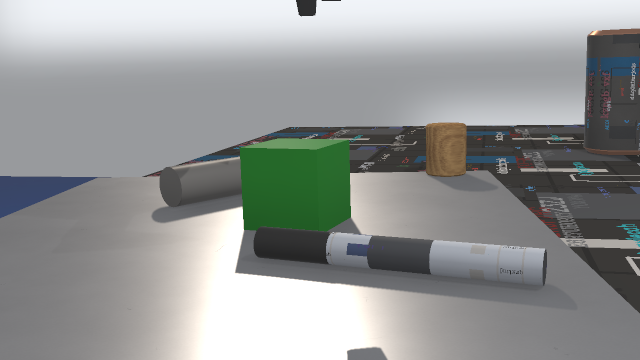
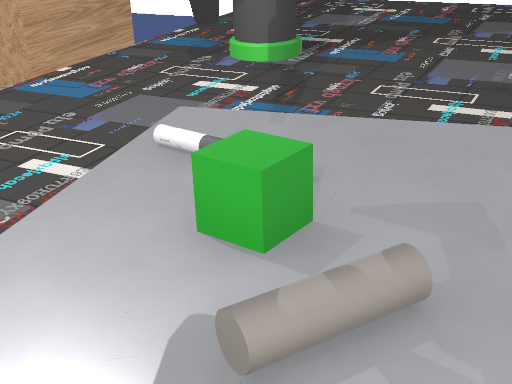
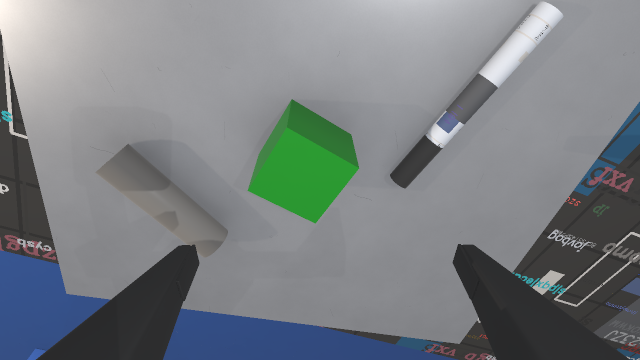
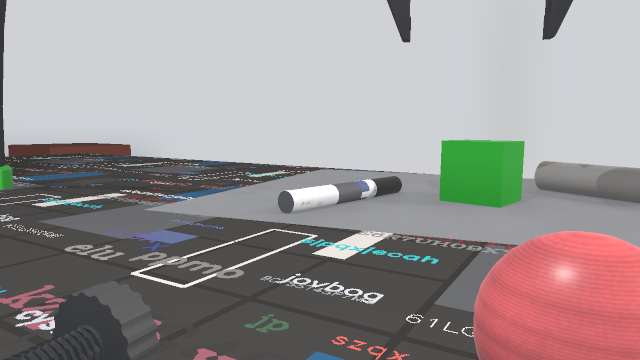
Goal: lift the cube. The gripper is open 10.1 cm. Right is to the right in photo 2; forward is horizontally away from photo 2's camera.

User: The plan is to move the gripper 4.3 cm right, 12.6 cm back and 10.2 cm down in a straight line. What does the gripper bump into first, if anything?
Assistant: Nothing
